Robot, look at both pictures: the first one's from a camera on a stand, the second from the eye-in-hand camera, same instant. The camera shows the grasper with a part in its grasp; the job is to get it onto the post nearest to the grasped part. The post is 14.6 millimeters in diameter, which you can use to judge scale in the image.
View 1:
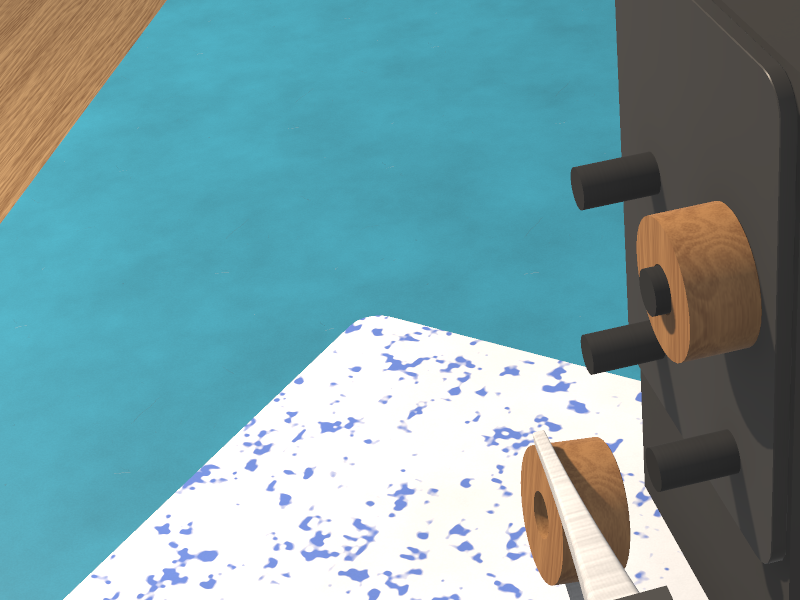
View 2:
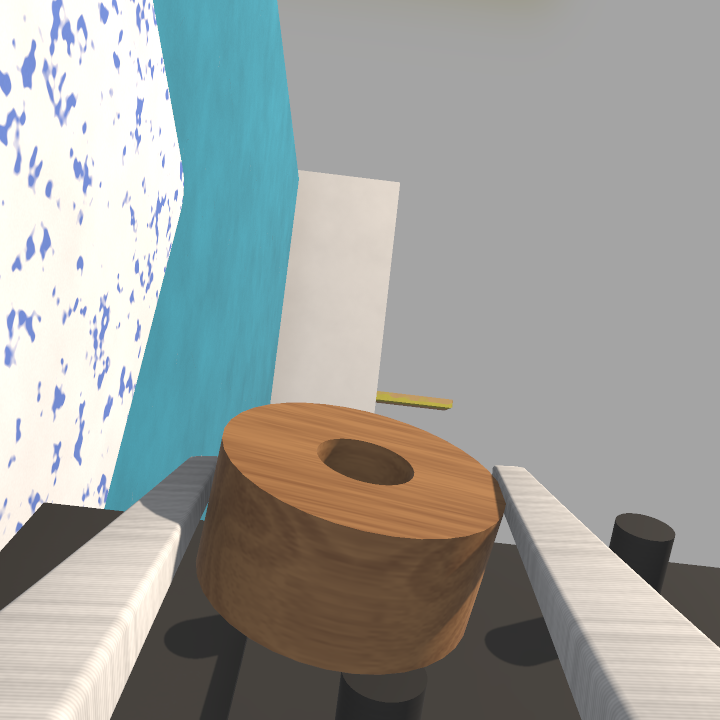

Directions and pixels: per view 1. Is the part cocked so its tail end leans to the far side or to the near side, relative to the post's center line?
near side
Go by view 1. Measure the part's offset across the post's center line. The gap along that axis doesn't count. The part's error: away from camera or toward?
Away from the camera.
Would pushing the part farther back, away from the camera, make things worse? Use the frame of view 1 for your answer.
Yes
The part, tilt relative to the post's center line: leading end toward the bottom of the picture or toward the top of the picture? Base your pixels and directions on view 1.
down
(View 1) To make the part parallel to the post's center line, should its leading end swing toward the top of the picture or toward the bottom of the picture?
up
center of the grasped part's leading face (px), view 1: (606, 506)
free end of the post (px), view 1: (653, 469)
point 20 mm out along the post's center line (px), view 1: (593, 483)
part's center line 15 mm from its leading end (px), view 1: (561, 512)
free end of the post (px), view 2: (384, 672)
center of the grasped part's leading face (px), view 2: (333, 580)
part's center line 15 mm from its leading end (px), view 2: (355, 499)
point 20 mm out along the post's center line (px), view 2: (400, 567)
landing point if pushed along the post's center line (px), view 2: (322, 665)
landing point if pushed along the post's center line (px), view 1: (654, 494)
